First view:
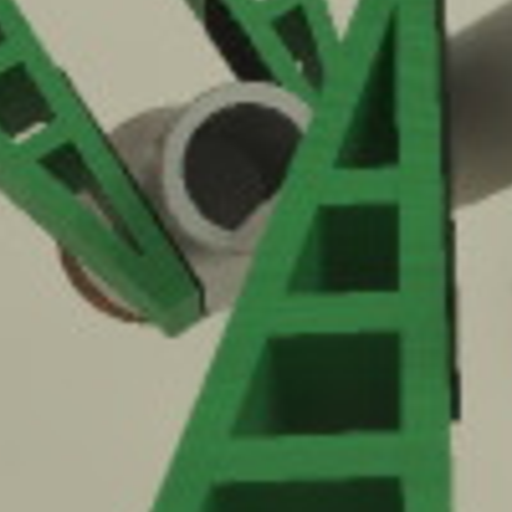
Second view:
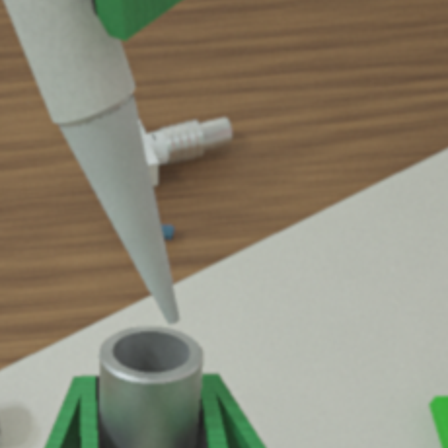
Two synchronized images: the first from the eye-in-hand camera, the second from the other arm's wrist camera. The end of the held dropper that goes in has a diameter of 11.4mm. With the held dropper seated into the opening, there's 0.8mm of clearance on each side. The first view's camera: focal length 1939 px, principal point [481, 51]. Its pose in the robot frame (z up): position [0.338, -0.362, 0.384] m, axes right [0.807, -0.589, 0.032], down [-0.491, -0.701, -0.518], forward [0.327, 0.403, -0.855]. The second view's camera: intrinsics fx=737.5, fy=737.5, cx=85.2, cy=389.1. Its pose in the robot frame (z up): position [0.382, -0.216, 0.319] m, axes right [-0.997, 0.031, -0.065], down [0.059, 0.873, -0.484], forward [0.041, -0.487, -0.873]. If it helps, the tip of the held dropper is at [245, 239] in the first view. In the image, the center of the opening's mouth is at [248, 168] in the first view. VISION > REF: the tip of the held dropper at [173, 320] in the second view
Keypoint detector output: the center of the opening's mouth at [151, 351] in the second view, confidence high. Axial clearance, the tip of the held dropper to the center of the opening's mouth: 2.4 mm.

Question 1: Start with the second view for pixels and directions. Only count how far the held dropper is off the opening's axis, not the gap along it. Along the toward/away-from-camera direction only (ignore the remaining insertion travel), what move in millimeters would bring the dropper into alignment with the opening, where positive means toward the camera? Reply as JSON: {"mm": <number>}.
{"mm": 6.1}
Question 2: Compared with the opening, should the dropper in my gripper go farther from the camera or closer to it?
It should go closer to the camera.
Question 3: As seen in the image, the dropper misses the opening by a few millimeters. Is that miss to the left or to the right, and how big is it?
To the right, 3.5 mm
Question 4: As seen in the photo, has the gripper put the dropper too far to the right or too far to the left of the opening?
It has put it too far to the right.
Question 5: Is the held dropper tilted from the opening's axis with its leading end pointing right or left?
right
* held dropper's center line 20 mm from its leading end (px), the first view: [339, 188]
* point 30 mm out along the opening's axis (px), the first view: [293, 138]
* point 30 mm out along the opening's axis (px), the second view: [157, 171]
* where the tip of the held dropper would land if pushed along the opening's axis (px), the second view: [173, 332]
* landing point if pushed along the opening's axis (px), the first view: [242, 240]
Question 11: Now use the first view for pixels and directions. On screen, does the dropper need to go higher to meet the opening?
Yes
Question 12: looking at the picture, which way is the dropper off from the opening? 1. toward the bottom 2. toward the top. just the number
1
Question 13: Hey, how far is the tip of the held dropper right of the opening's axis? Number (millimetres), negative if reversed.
-0.5
